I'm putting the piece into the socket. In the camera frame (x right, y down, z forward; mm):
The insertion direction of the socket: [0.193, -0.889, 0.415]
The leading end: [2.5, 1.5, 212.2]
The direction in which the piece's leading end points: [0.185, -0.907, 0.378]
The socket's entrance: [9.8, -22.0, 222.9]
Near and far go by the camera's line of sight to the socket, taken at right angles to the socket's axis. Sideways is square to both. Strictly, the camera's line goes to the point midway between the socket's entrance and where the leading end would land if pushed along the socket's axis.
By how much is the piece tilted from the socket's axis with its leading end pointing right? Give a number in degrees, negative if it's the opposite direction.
-1
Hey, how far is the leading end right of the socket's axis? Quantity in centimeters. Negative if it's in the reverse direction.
-0.21
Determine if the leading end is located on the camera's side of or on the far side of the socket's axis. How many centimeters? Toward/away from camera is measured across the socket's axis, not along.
Far side, 0.04 cm
